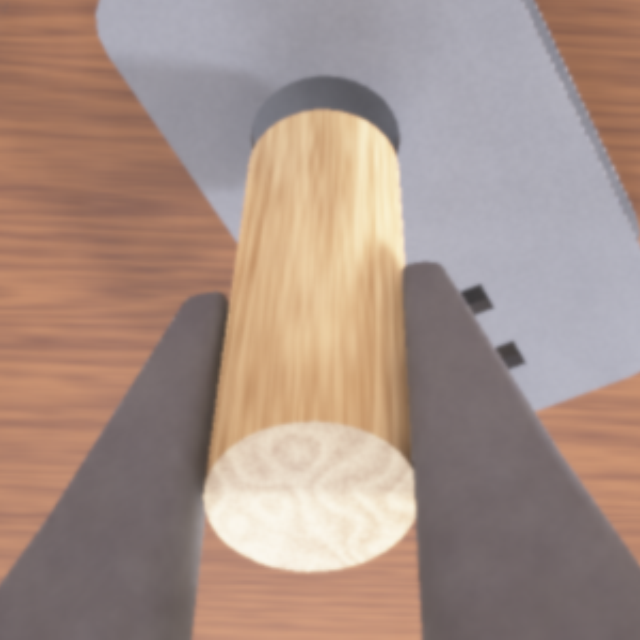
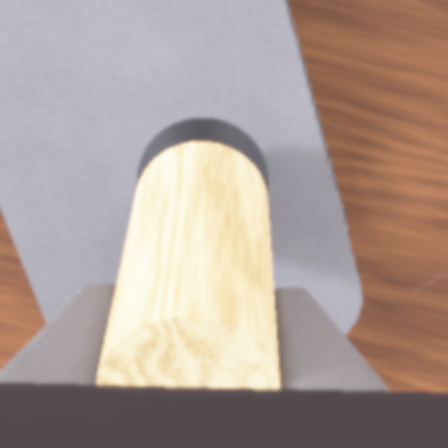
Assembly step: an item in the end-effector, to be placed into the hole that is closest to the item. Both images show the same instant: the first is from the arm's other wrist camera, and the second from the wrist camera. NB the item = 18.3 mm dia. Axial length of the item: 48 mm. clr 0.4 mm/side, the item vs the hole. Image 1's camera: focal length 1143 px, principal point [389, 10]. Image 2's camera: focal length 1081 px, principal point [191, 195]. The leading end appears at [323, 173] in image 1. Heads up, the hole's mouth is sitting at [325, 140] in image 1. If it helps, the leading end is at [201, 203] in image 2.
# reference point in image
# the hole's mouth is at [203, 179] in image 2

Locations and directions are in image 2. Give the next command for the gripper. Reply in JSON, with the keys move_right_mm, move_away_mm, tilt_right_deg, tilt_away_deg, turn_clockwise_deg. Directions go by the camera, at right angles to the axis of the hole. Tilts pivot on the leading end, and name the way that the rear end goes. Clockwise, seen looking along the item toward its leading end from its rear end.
{"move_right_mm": -0.1, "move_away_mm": -0.3, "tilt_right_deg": 0, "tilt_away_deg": 0, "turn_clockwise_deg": 0}
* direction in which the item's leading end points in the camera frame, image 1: [-0.03, -0.46, 0.89]
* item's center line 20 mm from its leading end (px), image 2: [197, 269]
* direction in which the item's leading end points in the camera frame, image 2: [0.04, -0.40, 0.92]
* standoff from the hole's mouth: 0.78 cm
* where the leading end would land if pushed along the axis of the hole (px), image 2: [203, 181]
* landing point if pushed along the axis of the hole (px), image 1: [324, 137]
